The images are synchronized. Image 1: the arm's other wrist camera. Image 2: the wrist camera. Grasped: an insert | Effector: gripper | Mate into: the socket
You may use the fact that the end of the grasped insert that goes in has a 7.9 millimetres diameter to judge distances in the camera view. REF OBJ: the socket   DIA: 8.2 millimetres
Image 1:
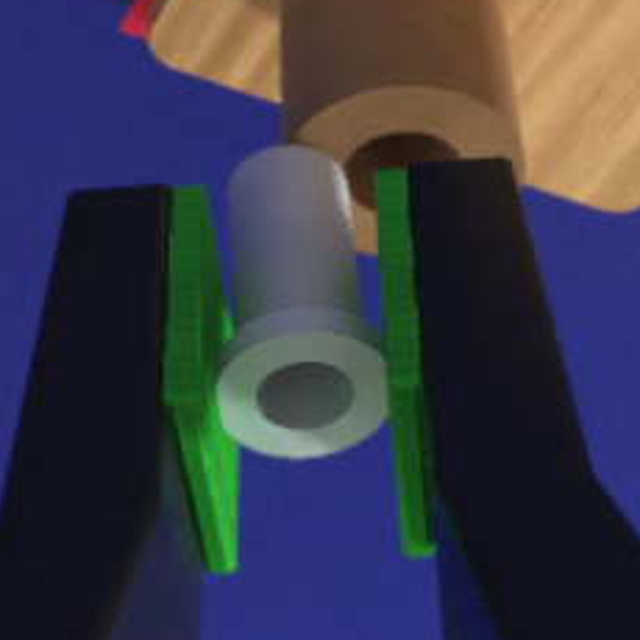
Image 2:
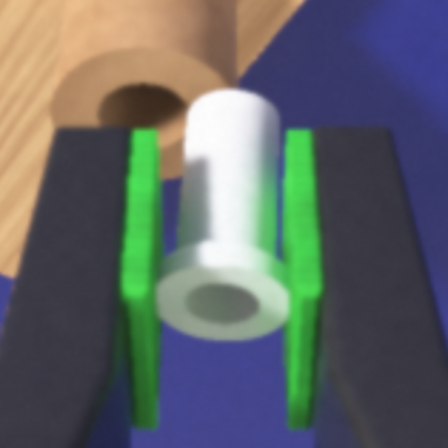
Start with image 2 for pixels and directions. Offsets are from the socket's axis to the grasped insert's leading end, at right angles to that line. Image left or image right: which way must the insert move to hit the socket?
Image left
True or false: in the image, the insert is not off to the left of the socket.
True
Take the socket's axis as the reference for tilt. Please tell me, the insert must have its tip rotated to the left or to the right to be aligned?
To the left.
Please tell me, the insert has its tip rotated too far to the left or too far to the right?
Too far to the right.
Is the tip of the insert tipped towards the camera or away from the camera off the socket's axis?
towards
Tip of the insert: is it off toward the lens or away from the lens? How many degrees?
Toward the lens, 5.5°
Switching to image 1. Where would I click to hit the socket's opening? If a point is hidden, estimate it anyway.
(403, 174)
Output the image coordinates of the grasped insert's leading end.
(287, 191)
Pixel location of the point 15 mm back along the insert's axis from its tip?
(301, 355)
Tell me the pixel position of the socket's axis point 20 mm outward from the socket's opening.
(423, 420)
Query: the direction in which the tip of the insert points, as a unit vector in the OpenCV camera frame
[-0.12, -0.61, 0.78]
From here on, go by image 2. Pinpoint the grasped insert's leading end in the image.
(234, 121)
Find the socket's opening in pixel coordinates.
(144, 116)
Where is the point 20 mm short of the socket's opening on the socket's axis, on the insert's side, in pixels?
(132, 302)
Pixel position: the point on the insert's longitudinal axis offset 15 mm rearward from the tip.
(224, 267)
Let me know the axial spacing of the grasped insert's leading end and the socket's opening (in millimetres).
0.6 mm
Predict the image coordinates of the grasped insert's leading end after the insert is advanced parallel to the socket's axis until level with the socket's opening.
(234, 116)
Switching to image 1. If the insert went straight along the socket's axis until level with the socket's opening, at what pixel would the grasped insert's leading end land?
(286, 184)
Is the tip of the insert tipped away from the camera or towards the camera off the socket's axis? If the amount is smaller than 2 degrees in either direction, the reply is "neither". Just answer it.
away
